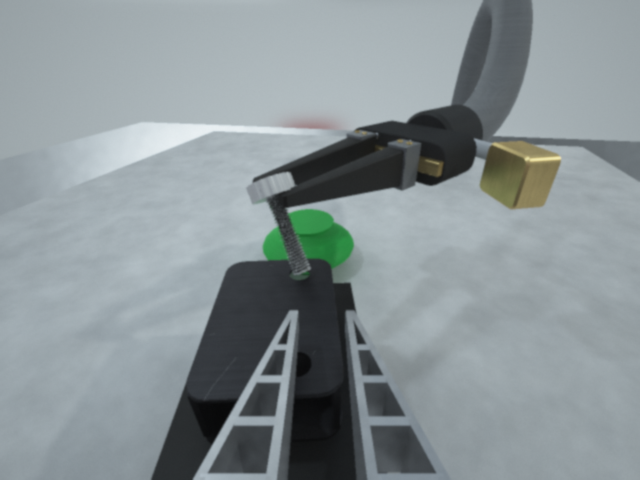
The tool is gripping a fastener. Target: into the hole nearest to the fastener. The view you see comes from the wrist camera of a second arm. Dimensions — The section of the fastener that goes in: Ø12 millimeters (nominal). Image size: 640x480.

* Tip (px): (302, 271)
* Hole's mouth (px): (299, 273)
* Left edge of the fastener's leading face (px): (293, 274)
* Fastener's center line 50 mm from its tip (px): (274, 196)
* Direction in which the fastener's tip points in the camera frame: [0.34, 0.94, 0.08]
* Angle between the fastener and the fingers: 89 degrees
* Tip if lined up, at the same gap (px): (299, 269)
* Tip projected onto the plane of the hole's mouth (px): (302, 275)

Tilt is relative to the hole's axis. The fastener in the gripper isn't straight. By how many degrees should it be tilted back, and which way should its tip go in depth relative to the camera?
28°, tip away from the camera

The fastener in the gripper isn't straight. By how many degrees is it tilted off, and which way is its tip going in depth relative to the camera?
28°, tip toward the camera

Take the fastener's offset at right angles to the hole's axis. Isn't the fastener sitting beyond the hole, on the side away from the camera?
No

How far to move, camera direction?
3 mm away from the camera.

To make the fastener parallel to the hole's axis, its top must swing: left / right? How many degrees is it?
Right, 16 degrees
